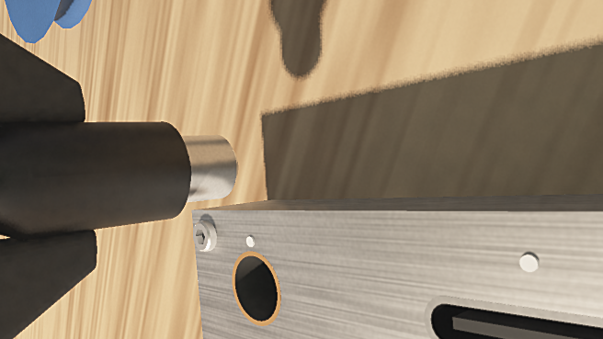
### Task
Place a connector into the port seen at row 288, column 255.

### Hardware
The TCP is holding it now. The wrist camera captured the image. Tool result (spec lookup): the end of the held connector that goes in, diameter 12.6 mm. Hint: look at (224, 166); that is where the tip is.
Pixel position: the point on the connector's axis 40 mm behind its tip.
(16, 181)
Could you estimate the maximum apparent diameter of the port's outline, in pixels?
67 px
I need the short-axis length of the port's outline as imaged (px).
40 px
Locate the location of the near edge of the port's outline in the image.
(277, 288)
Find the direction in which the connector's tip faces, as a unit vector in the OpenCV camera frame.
[0.78, -0.09, 0.62]
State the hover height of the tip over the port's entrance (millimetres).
1.1 mm
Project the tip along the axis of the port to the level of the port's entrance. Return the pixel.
(228, 165)
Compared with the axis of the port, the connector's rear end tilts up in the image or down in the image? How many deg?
0°
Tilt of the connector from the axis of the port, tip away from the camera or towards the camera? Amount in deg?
0°
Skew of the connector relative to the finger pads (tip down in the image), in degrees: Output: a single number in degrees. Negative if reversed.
0
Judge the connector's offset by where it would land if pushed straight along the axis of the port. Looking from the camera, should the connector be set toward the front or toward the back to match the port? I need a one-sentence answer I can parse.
It should be set toward the front.
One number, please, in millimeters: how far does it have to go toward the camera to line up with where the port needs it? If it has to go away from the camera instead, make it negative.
+1.9 mm
